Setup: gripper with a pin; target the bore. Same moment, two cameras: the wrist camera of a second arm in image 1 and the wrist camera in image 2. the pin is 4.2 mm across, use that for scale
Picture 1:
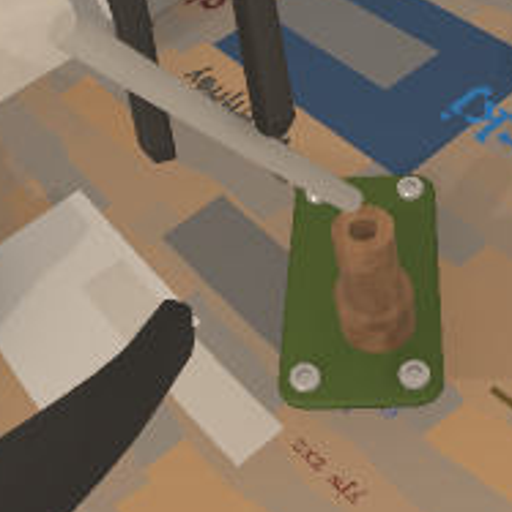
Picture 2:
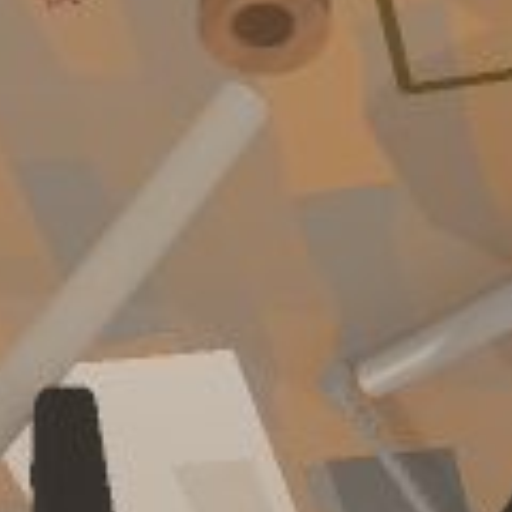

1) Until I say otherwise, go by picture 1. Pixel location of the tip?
[351, 200]

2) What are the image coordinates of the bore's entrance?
[362, 228]

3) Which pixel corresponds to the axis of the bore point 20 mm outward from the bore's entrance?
[349, 147]

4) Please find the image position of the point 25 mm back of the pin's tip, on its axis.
[266, 151]

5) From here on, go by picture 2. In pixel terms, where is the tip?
[245, 102]

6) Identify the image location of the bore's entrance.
[264, 27]

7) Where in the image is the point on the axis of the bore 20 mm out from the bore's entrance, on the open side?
[253, 222]

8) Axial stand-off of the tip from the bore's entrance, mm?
8 mm

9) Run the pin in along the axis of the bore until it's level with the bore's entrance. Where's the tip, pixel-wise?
[249, 27]

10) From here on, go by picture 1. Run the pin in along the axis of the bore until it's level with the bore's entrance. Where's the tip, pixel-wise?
[356, 231]

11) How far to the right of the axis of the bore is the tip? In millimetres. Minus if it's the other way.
-1

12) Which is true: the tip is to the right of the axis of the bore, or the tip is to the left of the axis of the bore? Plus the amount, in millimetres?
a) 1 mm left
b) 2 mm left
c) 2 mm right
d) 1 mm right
a

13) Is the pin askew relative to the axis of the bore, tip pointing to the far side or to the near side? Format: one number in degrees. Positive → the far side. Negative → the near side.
19

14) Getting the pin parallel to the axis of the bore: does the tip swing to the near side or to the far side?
Near side

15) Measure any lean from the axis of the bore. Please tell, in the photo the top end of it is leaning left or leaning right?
left

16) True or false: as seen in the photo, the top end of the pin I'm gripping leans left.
True

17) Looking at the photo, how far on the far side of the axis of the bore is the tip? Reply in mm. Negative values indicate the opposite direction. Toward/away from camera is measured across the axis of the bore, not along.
0

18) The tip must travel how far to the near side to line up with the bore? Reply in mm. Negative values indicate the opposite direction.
0
